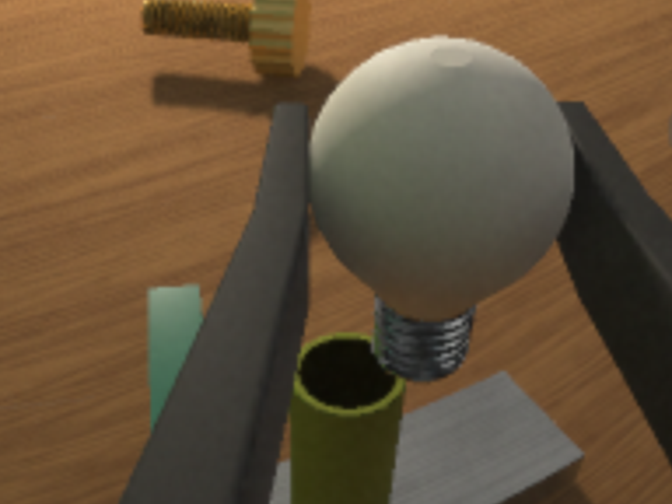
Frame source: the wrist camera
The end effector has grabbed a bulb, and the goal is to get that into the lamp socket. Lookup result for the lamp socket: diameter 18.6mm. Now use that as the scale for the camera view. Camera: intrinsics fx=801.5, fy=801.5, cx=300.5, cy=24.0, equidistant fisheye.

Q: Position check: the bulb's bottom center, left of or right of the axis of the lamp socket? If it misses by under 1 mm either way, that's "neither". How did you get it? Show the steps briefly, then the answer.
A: Bottom at x=420, y=347, lamp socket at x=348, y=371
Gap along the axis ≈ 12.3 mm
Pushed straight in, it lands at x=413, y=392
Its miss has a component of 67.5 px right
Scale that way ≈ 5.45 px/mm
Offset = 67.5 / 5.45 = 12.4 mm
=> Right

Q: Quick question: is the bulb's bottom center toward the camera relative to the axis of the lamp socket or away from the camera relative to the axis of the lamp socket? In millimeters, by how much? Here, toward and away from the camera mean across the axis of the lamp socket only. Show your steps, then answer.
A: Bottom at x=420, y=347, lamp socket at x=348, y=371
Gap along the axis ≈ 12.3 mm
Pushed straight in, it lands at x=413, y=392
Its miss has a component of 16.1 px toward the camera
Scale that way ≈ 3.96 px/mm
Offset = 16.1 / 3.96 = 4.1 mm
=> 4.1 mm toward

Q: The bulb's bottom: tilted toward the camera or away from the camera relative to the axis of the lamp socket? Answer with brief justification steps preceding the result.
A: Bottom at x=420, y=347
50 mm back along its center line: x=446, y=107
If it were straight, that would be at x=448, y=92
The difference has a component of 14.2 px toward the camera
At about 3.47 px/mm, that's 14.2 / 3.47 = 4.1 mm
Its top leans asin(4.1 / 50) = 5° that way, so its bottom points away from the camera
=> Away
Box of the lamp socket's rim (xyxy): [298, 337, 397, 409]
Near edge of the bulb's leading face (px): x=418, y=382
